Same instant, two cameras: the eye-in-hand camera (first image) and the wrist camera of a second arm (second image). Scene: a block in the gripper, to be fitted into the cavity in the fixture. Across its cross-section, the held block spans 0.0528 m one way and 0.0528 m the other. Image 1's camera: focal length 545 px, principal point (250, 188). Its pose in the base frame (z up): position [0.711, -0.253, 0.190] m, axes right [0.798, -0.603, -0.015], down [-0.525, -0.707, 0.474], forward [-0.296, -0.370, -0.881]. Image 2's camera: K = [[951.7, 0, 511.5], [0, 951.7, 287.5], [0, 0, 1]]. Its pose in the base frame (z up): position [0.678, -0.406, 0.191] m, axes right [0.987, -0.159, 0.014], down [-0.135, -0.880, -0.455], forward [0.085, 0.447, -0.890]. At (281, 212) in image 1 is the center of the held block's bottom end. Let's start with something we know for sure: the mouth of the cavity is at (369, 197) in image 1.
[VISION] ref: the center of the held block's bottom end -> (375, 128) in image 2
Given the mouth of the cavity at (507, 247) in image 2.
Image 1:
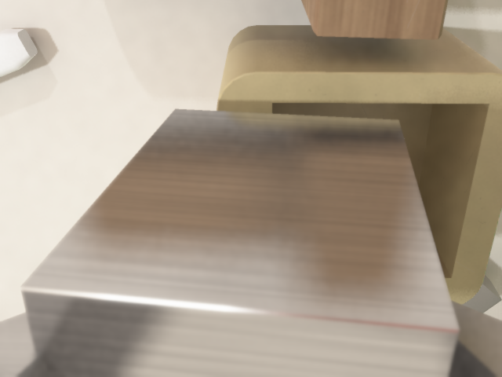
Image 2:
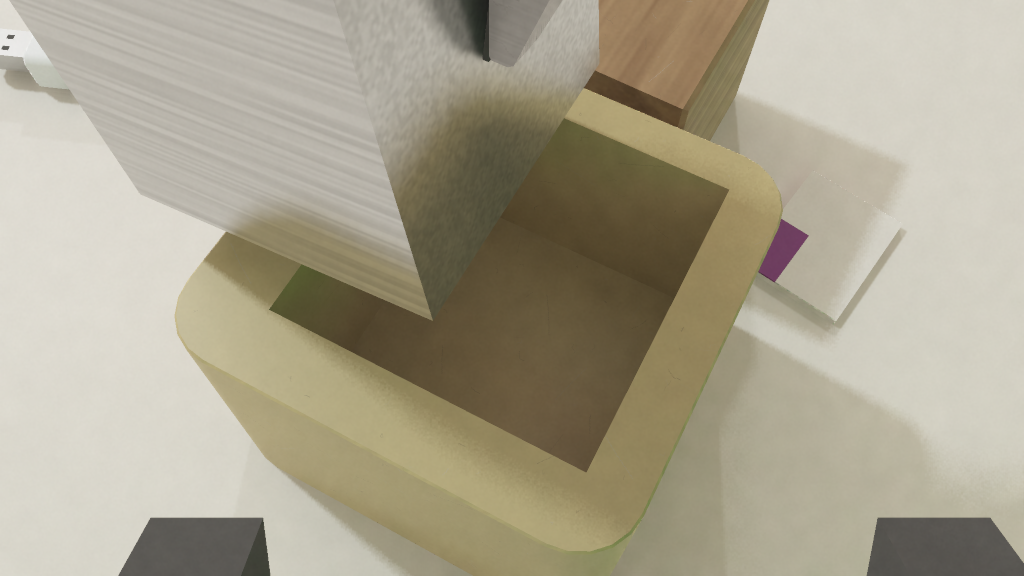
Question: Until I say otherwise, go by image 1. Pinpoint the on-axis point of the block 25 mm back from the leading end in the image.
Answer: (269, 267)
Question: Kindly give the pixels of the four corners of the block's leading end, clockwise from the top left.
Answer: (175, 108), (398, 119), (374, 304), (186, 286)
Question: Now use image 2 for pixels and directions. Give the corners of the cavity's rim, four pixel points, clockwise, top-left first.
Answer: (444, 66), (729, 189), (586, 472), (268, 309)
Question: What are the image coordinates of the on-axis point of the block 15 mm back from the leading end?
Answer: (353, 58)
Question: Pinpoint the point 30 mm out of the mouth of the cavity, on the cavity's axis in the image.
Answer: (509, 137)
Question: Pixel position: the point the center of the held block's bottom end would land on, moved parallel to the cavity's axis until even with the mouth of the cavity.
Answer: (383, 173)
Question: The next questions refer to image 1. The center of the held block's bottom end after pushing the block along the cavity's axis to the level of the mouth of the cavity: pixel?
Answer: (279, 188)
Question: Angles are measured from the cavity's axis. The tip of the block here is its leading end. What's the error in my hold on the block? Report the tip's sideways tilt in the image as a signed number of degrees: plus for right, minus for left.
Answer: 7°
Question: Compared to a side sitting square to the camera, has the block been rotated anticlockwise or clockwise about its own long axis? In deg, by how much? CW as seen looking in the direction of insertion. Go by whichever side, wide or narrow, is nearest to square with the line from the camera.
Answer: 8 degrees anticlockwise
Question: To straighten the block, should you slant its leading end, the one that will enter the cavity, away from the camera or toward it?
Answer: toward
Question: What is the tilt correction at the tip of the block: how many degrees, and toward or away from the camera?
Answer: 4° toward the camera
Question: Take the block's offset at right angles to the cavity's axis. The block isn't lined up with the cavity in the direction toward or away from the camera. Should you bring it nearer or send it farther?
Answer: Farther
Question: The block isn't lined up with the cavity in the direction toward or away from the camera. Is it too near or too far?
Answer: Too near
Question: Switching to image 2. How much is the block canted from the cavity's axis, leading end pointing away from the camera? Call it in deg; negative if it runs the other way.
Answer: -6
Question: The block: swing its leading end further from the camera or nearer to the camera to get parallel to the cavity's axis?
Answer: Further
